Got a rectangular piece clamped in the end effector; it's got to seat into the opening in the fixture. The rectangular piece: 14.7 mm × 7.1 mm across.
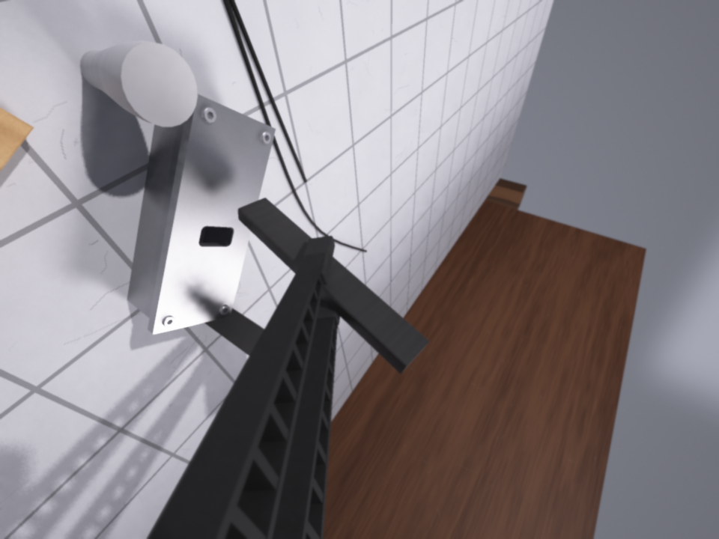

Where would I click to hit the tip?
(252, 208)
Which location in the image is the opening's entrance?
(217, 236)
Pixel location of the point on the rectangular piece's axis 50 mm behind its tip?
(329, 279)
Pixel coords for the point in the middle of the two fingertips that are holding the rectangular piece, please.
(327, 261)
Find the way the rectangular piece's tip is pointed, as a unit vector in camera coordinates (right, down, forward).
[-0.72, -0.62, 0.33]
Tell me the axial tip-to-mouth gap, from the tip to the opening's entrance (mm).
12 mm
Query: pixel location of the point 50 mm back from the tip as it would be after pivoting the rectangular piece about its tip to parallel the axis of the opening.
(342, 249)
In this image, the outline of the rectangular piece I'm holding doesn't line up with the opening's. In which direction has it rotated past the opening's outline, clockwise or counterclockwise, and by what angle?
Counterclockwise, 31°.
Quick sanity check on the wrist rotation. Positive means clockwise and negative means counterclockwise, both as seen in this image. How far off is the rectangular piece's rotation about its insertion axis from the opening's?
-31°
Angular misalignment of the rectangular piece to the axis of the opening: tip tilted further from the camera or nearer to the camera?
Nearer
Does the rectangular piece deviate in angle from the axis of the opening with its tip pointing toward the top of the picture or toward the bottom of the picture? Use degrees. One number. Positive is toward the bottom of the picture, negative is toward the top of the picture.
-14
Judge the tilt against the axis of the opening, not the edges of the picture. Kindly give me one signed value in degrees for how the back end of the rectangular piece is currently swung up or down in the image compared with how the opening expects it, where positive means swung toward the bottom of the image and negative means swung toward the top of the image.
+14°
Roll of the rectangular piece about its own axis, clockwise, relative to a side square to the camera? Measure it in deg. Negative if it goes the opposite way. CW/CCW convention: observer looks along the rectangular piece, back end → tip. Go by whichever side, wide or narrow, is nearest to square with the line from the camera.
33
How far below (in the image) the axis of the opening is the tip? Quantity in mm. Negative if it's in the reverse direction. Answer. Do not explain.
-18
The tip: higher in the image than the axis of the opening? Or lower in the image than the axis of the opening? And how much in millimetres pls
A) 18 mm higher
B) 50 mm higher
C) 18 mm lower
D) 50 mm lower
A
